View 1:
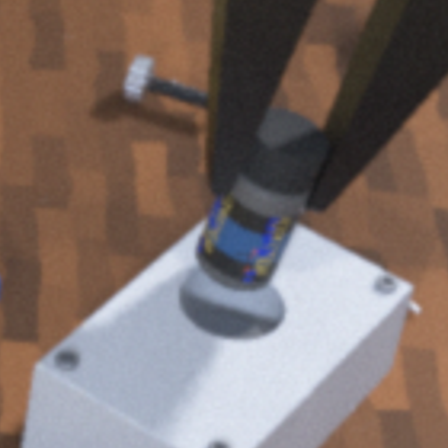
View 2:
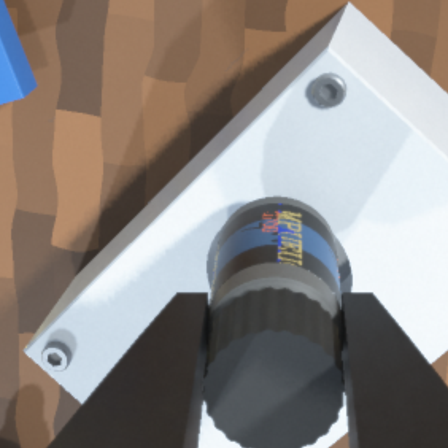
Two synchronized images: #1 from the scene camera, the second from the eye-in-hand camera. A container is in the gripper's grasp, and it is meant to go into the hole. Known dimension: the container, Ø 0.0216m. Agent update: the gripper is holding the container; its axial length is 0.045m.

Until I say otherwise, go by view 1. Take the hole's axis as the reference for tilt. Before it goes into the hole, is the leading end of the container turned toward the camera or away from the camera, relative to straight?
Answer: toward
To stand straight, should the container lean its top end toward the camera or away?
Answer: toward
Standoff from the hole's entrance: 4 mm
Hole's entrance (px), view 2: (278, 274)
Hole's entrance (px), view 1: (232, 303)
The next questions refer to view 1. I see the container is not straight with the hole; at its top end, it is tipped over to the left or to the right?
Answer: It is tipped to the right.
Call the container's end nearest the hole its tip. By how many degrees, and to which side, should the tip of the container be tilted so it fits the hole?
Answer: 9.2° to the right
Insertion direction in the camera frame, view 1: [-0.16, 0.81, 0.56]
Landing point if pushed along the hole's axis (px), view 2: (281, 234)
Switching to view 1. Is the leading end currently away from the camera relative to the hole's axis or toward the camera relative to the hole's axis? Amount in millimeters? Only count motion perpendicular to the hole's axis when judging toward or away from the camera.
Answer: 8 mm away
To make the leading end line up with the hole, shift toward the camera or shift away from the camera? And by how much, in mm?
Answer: 8 mm toward
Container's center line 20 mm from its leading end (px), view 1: (256, 209)
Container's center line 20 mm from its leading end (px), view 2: (275, 302)
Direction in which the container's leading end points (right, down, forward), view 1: [-0.32, 0.80, 0.51]
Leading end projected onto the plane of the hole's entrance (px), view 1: (228, 281)
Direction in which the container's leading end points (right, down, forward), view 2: [0.02, -0.27, 0.96]
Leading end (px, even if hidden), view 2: (276, 246)
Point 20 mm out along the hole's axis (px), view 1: (244, 244)
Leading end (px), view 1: (231, 268)
